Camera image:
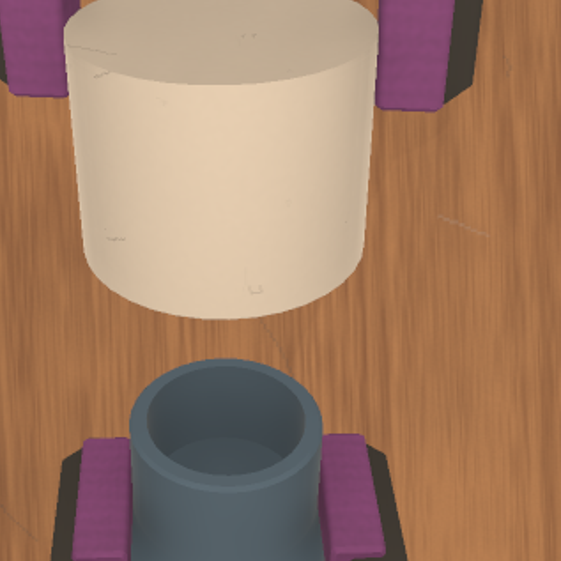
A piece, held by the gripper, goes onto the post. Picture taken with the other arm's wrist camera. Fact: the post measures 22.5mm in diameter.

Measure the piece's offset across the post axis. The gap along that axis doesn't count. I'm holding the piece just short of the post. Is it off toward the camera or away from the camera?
It's off toward the camera.
